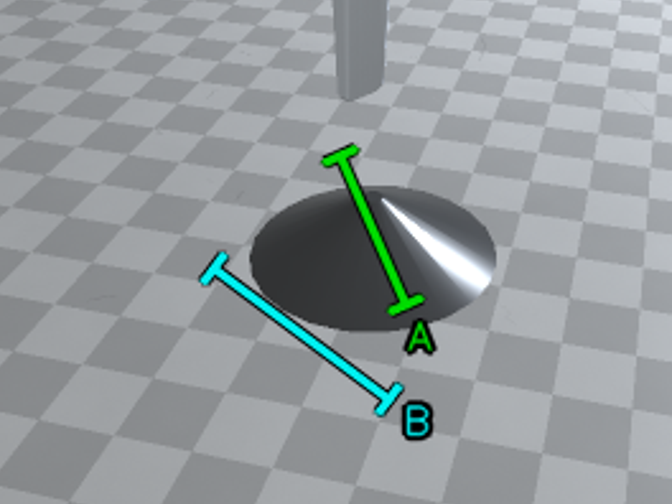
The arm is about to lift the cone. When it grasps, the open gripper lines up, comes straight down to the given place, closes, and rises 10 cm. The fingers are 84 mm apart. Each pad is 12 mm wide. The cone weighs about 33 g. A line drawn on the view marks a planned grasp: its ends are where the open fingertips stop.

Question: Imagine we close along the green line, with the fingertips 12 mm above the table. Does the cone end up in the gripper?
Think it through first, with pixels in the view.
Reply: Open fingertips: [340, 155] and [405, 304]
Way in: clear.
The fingers overlap it by 9 mm from their tips.
They meet a corner or a slope.
That's too steep for friction to hold.
Answer: No.
